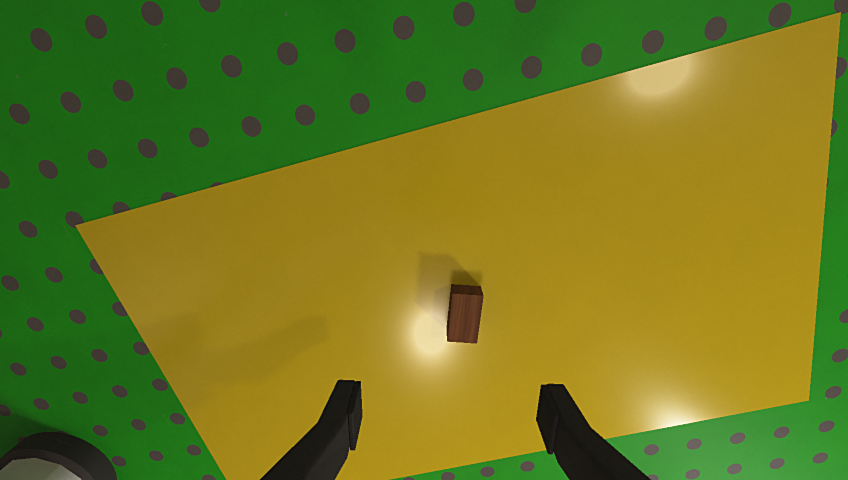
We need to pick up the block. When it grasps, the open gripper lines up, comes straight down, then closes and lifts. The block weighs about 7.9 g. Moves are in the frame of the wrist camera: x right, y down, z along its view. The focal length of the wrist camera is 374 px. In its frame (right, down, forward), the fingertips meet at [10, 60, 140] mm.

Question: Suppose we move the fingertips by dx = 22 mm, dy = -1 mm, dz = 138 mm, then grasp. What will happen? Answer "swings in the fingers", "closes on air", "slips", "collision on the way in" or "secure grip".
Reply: secure grip

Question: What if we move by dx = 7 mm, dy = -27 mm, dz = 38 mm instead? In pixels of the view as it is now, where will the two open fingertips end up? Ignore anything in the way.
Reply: [390, 308] and [528, 311]

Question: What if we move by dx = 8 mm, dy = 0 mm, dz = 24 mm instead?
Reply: [388, 375] and [538, 378]

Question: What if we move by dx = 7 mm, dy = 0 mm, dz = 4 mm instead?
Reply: [383, 393] and [553, 396]

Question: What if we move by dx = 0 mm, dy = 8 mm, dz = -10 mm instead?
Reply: [357, 432] and [546, 436]

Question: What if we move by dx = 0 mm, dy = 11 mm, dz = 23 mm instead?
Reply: [370, 400] and [522, 403]

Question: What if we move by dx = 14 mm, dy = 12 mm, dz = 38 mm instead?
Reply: [405, 389] and [543, 391]

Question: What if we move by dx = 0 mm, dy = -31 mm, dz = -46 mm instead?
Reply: [331, 353] and [594, 357]
